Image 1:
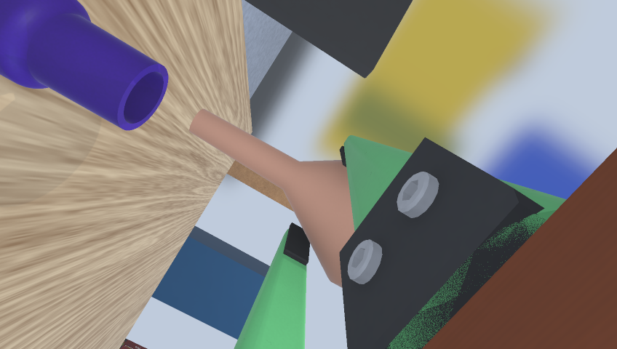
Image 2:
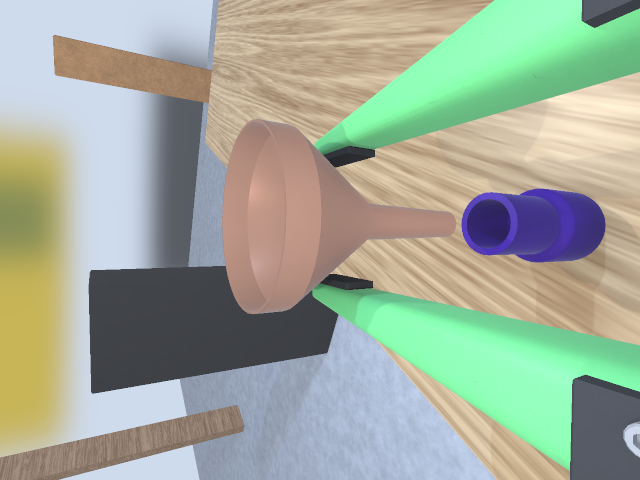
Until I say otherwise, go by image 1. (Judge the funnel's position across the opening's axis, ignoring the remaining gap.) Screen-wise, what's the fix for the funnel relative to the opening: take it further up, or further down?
Take it further down on the screen.
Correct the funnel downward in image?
Yes
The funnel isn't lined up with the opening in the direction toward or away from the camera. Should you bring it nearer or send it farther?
Nearer
